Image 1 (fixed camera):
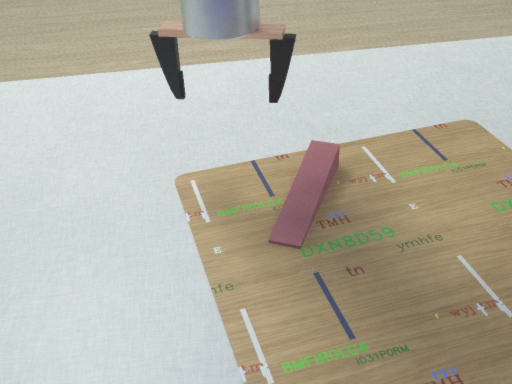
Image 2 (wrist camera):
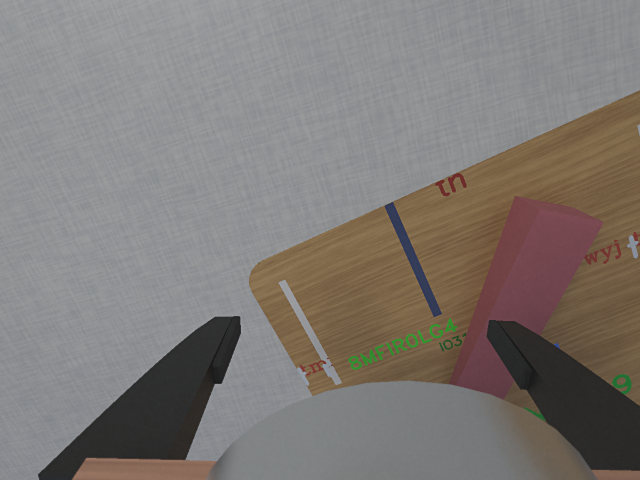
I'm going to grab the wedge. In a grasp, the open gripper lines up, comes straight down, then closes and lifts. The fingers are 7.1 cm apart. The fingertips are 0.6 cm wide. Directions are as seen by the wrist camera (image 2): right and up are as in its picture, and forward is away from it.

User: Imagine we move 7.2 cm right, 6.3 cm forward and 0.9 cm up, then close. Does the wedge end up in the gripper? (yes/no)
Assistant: yes

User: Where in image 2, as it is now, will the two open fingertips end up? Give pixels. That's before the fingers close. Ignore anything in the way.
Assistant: (430, 275) and (594, 277)

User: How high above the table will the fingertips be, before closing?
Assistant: 0.6 cm

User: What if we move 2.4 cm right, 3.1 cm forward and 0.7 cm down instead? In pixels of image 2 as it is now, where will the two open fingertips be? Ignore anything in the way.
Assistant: (323, 326) and (520, 329)

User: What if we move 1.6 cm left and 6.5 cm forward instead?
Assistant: (232, 295) and (392, 297)
